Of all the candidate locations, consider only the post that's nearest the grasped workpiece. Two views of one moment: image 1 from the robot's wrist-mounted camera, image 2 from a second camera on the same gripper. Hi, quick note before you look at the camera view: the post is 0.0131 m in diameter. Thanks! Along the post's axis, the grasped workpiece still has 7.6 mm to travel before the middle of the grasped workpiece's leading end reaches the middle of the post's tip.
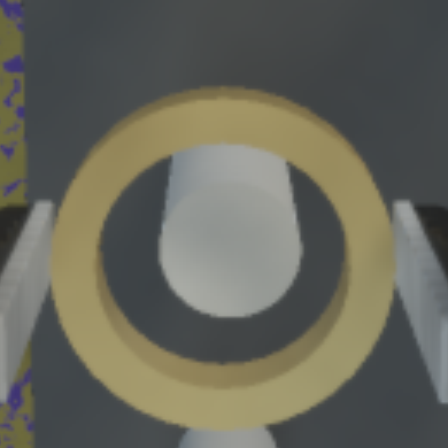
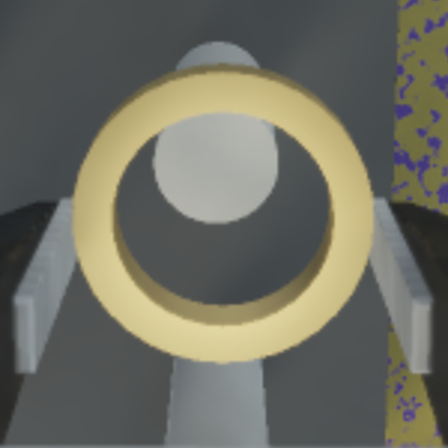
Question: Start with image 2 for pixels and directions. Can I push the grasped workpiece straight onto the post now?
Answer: Yes. It's lined up and straight, so slide it straight on.
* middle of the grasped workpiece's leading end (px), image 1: (222, 248)
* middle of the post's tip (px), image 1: (230, 250)
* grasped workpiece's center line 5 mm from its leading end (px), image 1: (222, 266)
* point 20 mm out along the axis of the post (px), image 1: (231, 325)
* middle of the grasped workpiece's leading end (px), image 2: (222, 204)
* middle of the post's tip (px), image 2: (216, 163)
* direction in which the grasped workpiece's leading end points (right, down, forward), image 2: [0.01, -0.21, 0.98]
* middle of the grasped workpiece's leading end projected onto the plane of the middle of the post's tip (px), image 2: (222, 185)
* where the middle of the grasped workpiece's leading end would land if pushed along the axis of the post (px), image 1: (222, 224)
